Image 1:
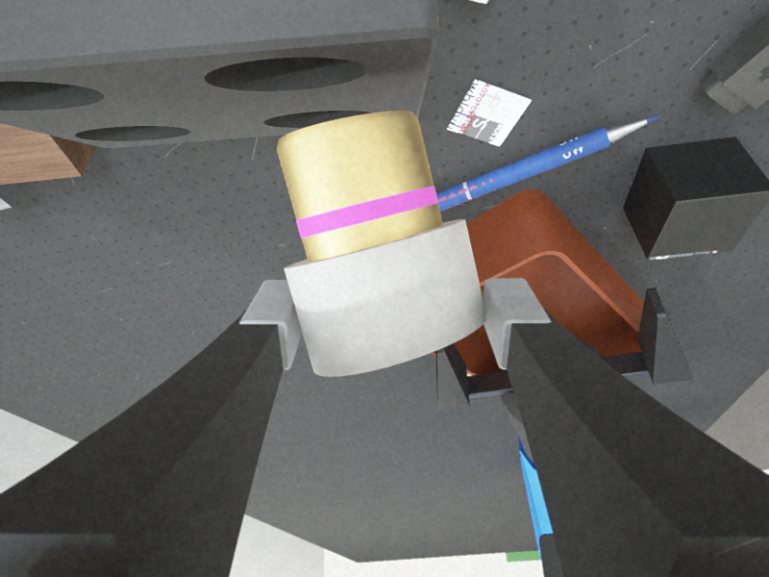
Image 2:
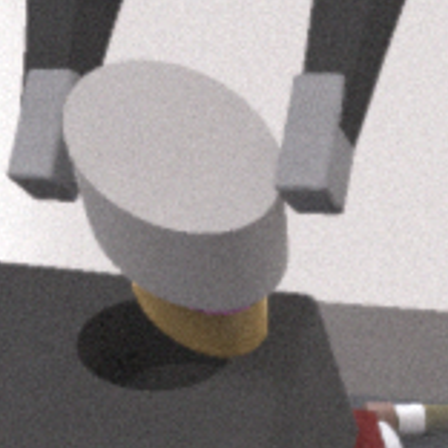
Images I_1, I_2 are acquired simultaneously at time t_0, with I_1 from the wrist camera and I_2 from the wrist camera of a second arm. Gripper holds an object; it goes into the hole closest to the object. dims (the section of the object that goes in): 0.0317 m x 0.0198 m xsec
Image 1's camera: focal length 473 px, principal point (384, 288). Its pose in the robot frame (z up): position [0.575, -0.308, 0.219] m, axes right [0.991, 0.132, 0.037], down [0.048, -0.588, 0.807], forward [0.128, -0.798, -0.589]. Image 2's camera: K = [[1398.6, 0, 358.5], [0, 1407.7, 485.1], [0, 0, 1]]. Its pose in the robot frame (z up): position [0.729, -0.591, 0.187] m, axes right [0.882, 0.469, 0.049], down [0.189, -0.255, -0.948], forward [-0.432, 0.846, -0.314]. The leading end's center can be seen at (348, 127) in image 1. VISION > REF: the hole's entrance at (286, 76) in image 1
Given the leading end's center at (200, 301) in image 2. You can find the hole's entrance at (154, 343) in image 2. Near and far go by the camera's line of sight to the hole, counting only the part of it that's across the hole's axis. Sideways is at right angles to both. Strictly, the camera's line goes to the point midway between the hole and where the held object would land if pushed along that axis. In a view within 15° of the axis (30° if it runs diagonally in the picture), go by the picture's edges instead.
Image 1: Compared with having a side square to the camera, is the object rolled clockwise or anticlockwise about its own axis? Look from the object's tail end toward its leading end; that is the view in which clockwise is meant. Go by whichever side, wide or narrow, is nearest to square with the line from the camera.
Clockwise
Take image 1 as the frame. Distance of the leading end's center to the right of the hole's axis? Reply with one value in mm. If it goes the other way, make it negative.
+12
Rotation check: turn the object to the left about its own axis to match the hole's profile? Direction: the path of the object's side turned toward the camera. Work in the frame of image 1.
Yes
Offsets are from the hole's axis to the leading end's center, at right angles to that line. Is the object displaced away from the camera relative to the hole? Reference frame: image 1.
No
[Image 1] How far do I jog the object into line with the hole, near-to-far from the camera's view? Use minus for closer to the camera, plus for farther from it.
+5 mm
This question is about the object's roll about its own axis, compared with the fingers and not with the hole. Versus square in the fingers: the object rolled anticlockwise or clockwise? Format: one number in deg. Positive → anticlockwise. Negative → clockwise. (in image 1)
-28
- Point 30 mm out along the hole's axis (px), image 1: (300, 219)
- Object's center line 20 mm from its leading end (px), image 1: (372, 222)
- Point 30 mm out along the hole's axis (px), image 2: (106, 251)
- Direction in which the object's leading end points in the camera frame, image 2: [0.00, 0.43, 0.90]
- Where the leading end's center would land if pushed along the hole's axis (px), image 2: (216, 337)
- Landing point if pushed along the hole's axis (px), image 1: (344, 66)
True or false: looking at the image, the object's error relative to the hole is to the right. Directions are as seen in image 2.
True
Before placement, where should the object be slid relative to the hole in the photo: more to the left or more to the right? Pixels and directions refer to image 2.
It should be slid more to the left.
